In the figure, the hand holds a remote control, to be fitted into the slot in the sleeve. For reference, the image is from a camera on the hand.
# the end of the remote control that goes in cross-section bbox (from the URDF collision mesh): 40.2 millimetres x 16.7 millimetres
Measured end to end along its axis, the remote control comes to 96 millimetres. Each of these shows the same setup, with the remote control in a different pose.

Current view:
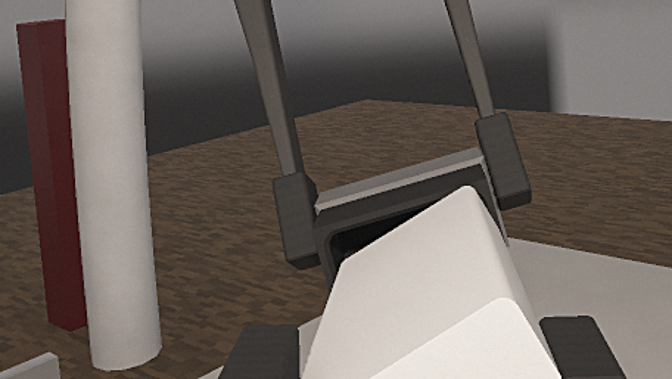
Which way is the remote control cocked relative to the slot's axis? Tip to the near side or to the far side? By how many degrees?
Far side, 2.8°
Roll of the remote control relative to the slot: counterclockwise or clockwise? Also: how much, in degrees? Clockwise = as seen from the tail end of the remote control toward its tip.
Counterclockwise, 15.3°
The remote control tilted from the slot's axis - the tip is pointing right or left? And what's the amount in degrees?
Right, 0.3°
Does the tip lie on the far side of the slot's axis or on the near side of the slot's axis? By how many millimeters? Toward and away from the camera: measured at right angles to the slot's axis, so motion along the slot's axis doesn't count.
Near side, 0.5 mm
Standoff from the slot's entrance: 4.4 mm

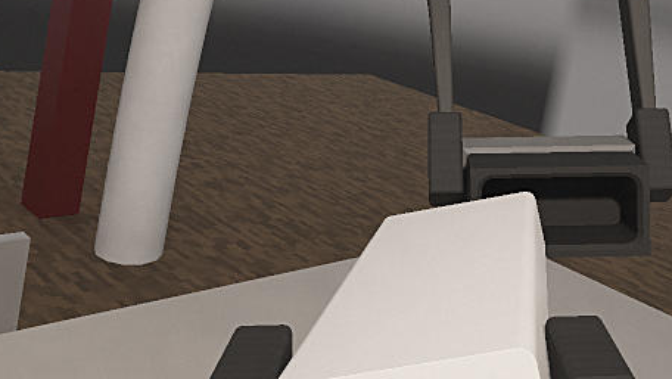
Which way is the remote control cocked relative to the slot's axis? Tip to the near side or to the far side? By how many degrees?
Far side, 2.2°
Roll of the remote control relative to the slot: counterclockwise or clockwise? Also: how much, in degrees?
Counterclockwise, 10.8°
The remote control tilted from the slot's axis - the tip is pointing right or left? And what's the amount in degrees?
Right, 6.2°
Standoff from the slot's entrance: 9.1 mm

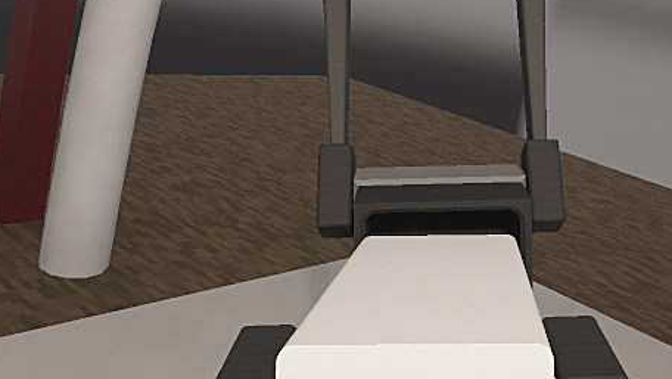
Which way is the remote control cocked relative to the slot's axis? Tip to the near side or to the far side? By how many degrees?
Far side, 7.3°
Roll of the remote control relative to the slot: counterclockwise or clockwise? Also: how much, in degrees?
0.0°
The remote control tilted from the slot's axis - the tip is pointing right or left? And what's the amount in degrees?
Right, 3.1°
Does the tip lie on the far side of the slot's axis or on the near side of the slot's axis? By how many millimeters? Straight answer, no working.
Far side, 2.6 mm
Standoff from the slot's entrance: 9.8 mm

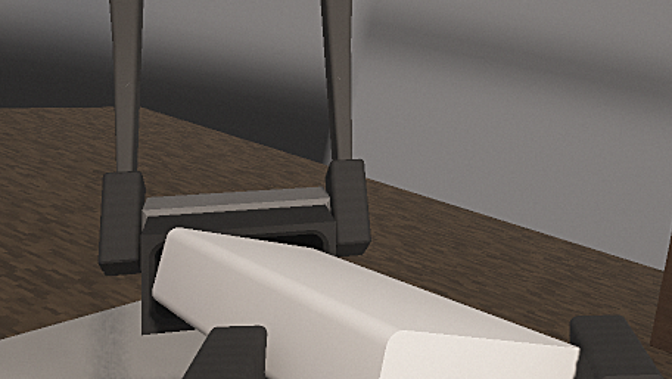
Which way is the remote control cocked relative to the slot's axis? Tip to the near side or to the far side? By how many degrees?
Far side, 1.1°
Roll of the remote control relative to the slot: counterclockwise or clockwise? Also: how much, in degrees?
Clockwise, 16.5°
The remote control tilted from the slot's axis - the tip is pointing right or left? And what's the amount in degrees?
Left, 20.7°
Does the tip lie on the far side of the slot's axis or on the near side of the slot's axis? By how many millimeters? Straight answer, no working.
Near side, 3.5 mm
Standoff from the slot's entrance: 9.1 mm

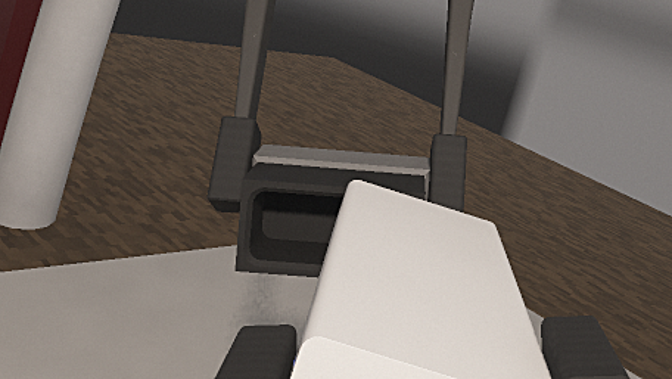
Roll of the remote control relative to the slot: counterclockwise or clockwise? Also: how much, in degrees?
Clockwise, 13.3°
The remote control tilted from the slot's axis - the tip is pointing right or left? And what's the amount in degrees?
Left, 0.5°
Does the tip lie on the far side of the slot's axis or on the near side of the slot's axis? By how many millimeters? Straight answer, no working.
Near side, 4.9 mm
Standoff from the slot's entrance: 4.3 mm
